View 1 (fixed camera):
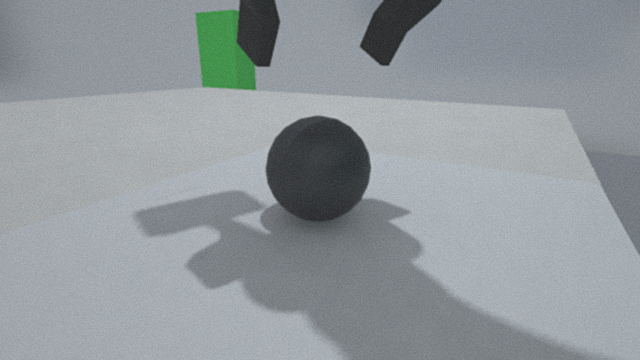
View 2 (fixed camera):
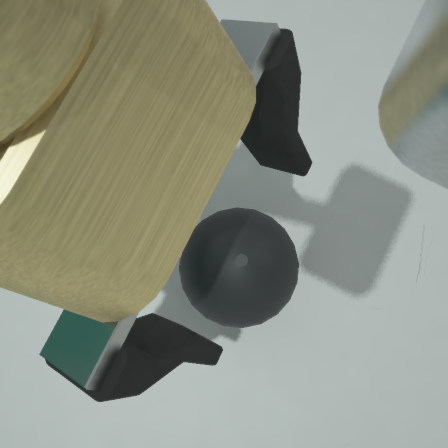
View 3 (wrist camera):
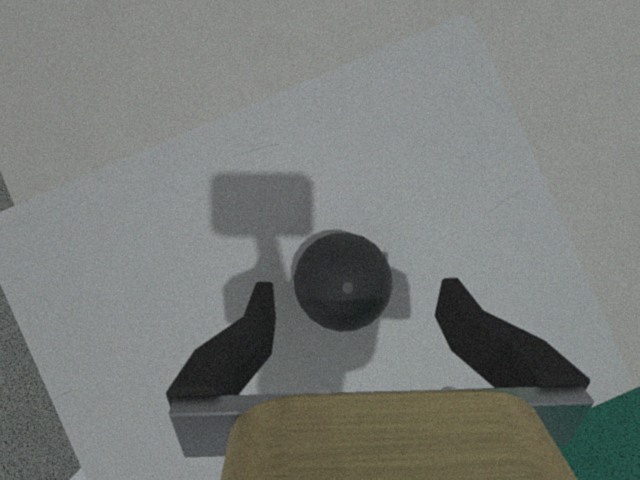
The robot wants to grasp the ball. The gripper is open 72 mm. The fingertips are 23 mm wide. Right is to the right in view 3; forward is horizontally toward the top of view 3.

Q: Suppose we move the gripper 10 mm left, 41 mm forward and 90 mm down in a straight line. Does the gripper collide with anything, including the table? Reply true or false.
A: true
